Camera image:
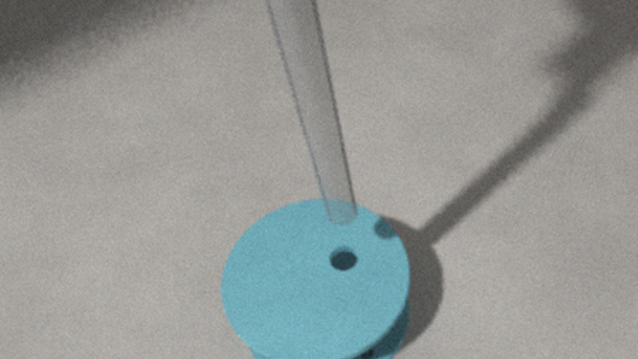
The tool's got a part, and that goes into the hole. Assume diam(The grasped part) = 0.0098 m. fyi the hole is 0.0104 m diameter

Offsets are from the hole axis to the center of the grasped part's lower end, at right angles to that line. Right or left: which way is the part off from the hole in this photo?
It's off to the right.

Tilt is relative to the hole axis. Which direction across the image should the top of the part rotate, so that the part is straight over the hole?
Right
